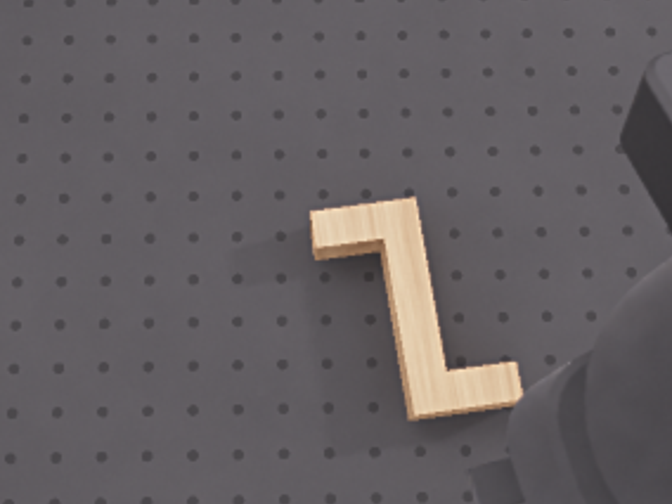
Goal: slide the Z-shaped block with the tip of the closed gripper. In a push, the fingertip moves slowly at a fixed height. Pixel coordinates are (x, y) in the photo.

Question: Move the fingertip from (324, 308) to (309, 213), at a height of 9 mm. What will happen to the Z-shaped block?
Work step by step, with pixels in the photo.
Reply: In the photo, it goes mostly up.
The center of mass is at (412, 309).
The push's line passes left of the center of mass.
Pushing up, left of the center of mass, turns it clockwise.
Answer: It slides, and turns clockwise by about 15° (seen from above).
